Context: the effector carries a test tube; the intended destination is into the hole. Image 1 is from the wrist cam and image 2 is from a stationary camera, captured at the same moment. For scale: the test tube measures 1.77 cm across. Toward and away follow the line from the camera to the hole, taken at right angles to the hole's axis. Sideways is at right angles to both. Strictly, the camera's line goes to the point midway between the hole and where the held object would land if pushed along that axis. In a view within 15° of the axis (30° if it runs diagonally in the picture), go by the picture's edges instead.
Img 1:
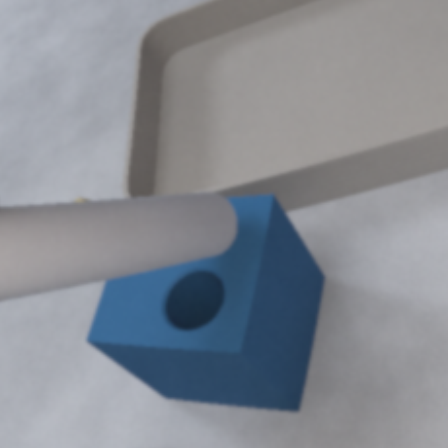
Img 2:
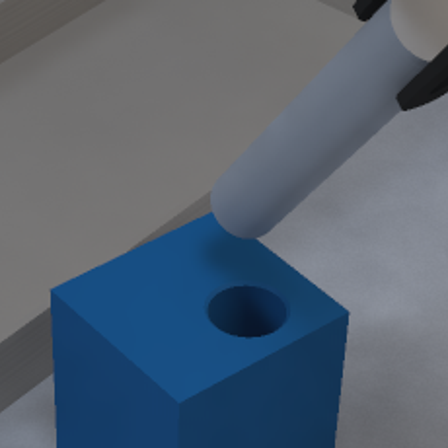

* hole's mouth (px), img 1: [193, 298]
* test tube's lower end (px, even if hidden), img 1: [210, 223]
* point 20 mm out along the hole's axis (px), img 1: [162, 267]
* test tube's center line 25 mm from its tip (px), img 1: [161, 231]
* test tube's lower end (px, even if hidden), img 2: [243, 205]
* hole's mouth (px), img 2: [247, 308]
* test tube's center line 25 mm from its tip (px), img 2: [283, 166]
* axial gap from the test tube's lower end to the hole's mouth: 17 mm
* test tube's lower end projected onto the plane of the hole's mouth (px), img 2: [240, 261]
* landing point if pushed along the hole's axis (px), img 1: [234, 253]
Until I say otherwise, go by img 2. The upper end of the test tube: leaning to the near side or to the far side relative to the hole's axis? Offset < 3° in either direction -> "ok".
near side
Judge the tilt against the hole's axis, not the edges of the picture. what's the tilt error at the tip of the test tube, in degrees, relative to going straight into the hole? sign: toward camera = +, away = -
-28°
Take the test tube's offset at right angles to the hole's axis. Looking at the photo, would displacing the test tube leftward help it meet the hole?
No
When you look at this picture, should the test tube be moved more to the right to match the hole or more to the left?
right
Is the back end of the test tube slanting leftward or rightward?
It slants rightward.
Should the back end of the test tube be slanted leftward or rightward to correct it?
It should be slanted leftward.
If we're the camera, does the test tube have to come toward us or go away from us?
toward us
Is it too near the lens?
No
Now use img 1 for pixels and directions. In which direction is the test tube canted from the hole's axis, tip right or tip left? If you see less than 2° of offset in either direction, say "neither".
right
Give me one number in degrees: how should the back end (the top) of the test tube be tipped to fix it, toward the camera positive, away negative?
-23°
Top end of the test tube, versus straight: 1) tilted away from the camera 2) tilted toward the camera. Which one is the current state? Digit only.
2
